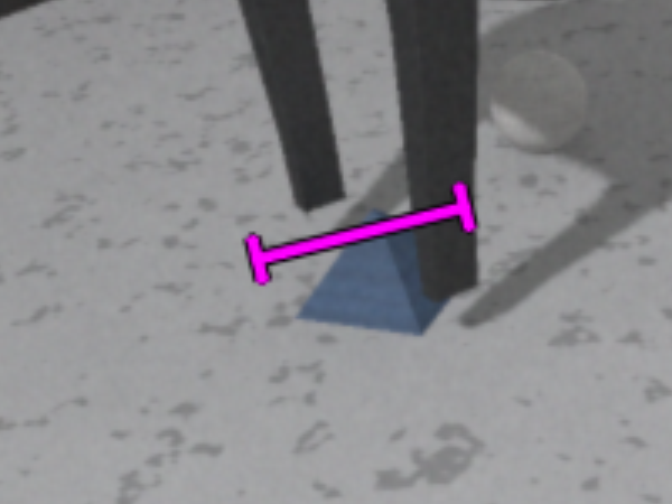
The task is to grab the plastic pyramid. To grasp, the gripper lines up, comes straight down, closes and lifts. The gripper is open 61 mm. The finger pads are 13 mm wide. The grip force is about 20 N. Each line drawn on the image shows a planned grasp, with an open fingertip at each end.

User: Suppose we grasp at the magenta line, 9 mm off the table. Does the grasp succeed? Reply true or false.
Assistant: false
